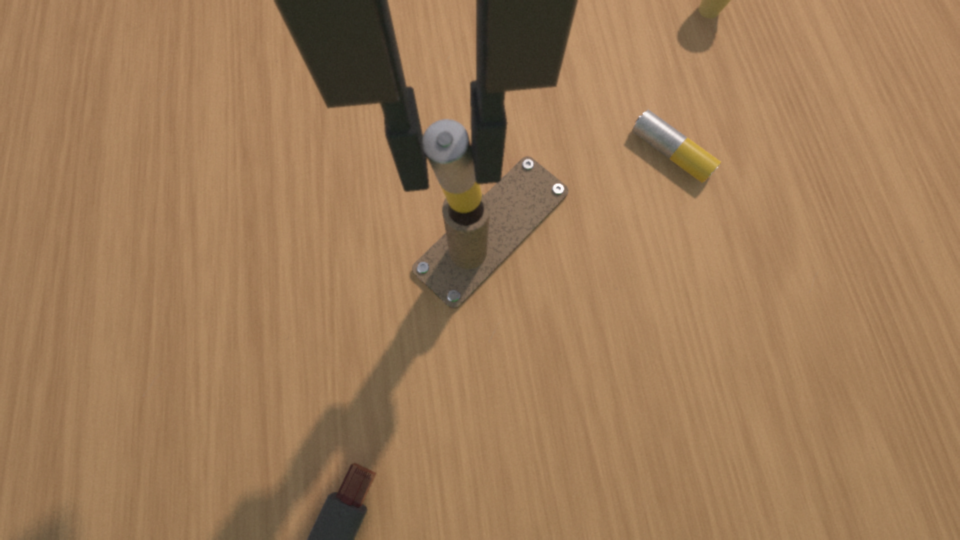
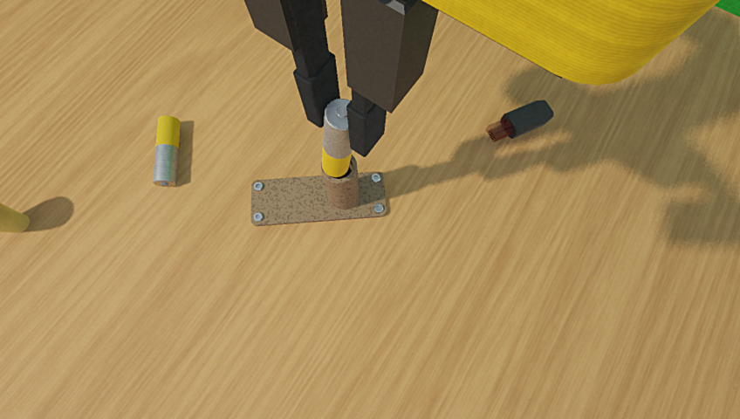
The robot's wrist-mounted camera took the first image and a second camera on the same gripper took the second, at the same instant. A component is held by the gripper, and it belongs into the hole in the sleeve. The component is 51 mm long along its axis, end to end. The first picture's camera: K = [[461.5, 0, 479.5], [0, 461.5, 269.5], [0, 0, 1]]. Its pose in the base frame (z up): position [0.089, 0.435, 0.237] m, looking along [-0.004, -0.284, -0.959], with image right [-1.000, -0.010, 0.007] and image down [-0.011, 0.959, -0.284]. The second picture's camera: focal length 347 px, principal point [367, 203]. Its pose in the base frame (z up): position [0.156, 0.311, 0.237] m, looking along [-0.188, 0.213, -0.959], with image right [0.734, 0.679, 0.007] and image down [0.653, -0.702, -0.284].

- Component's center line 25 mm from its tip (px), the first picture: [456, 172]
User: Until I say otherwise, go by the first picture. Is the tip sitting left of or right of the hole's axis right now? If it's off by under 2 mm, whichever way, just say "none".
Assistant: none
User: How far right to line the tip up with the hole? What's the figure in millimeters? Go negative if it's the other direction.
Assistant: 0
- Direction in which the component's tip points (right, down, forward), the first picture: [0.08, 0.17, 0.98]
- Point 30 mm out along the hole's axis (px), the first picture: [464, 174]
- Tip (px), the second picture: [335, 164]
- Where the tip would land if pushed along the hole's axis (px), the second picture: [336, 169]
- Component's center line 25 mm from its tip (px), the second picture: [338, 142]
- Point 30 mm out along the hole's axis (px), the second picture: [334, 141]
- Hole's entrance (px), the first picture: [465, 209]
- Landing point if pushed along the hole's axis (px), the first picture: [464, 203]
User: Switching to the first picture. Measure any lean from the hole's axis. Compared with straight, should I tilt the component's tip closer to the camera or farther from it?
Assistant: Closer to the camera.
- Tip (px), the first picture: [464, 195]
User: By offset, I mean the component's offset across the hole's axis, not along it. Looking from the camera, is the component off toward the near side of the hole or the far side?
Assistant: Far side
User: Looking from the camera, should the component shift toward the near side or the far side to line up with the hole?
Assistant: Near side
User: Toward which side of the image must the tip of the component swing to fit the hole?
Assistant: Left
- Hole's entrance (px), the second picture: [339, 166]
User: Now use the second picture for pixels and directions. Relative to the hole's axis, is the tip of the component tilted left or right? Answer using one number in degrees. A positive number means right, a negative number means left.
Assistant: -8
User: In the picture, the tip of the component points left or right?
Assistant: left
